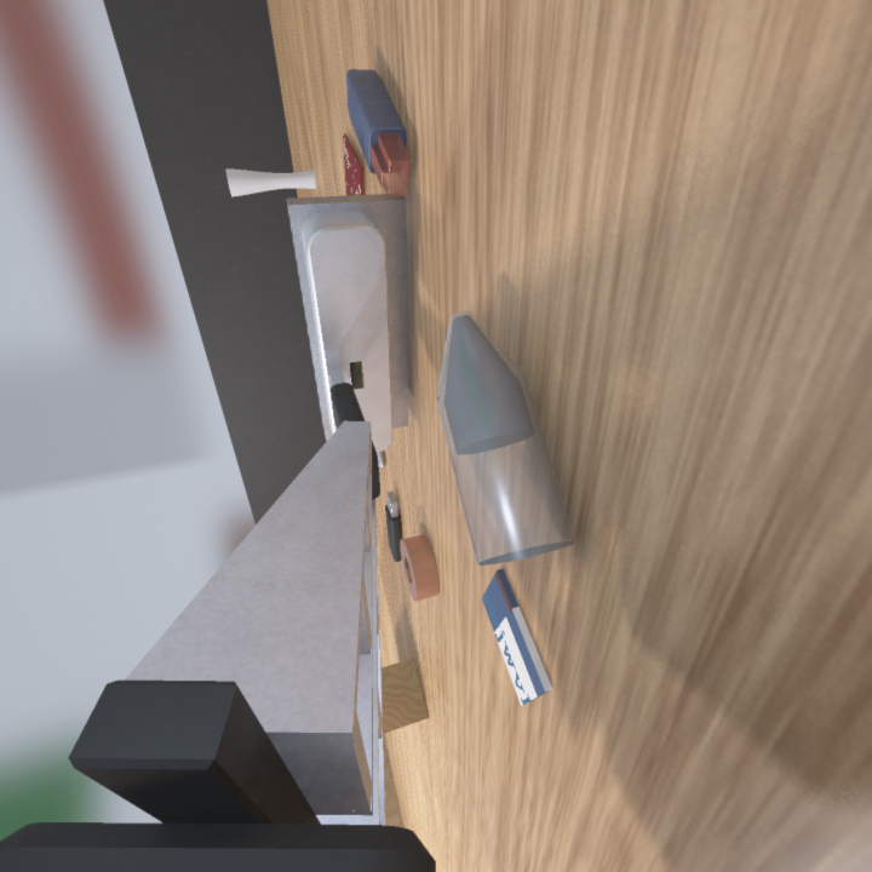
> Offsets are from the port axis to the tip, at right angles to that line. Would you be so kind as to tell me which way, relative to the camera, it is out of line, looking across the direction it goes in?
Toward the camera

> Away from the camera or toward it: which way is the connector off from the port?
toward

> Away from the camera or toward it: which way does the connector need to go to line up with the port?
away

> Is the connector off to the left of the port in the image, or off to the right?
It's off to the left.

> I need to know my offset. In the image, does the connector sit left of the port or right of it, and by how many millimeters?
Left of it, 8 mm

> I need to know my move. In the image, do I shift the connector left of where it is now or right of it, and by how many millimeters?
Right of it, 8 mm

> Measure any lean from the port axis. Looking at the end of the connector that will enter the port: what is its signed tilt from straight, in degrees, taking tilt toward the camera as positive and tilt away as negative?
4°
